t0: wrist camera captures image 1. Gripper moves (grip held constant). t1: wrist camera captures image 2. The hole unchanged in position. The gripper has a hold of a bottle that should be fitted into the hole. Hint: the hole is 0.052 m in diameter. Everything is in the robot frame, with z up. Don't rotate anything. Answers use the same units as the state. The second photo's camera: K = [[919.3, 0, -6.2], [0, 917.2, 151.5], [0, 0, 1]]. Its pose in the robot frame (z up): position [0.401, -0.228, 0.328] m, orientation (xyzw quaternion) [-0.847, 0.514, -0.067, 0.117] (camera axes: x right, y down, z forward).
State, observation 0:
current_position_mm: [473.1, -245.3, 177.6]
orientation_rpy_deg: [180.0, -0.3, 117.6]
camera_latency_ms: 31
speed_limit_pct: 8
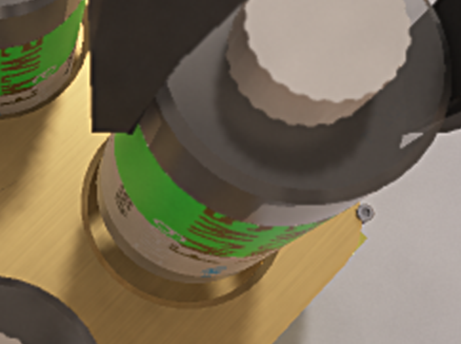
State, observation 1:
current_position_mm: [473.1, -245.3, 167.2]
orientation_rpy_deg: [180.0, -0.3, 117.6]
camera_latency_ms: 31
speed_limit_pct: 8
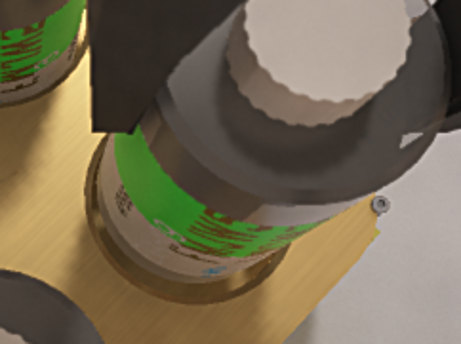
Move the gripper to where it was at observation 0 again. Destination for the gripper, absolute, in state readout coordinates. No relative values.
[473.1, -245.3, 177.6]

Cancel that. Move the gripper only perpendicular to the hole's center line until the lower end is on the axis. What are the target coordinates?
[471.9, -246.5, 167.2]

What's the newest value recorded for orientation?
[180.0, -0.3, 117.6]
